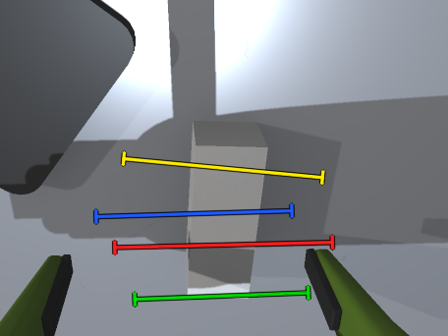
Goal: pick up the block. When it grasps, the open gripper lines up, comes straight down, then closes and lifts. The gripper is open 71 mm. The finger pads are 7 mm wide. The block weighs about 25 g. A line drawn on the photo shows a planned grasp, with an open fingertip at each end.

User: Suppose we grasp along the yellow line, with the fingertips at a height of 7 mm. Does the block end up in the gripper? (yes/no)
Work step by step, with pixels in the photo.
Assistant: Open fingertips: (123, 158) and (322, 177)
Way in: clear.
The fingers overlap it by 12 mm from their tips.
Width at the pads: 22 mm
Once gripped, the pads press on it head-on.
Weight: about 25 g
Center of mass: (221, 211), 17 mm horizontally from the middle of where it's gripped
The pads can hold that.
Answer: yes
